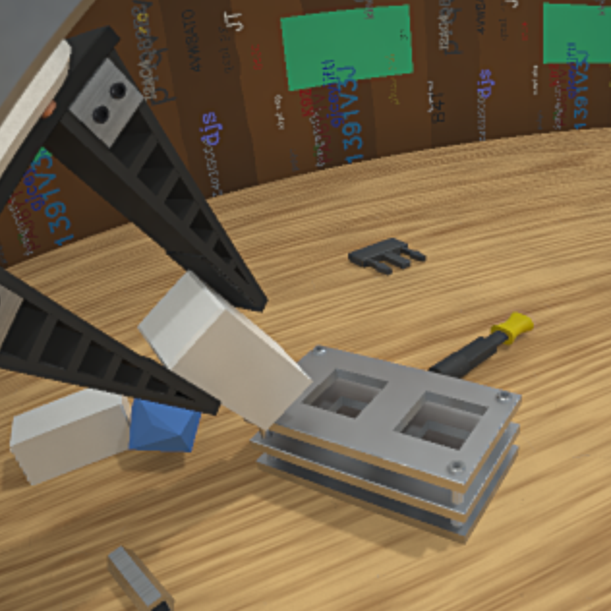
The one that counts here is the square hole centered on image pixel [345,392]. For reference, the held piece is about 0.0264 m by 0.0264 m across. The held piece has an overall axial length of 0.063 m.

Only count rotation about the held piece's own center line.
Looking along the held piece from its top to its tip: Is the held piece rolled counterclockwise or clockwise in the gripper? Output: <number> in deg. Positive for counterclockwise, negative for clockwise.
-25.3
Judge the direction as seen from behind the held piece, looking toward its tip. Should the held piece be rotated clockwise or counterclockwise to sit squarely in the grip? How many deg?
Counterclockwise, 25.3°
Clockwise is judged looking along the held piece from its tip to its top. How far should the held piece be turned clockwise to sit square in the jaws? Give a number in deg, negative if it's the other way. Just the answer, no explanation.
25.3
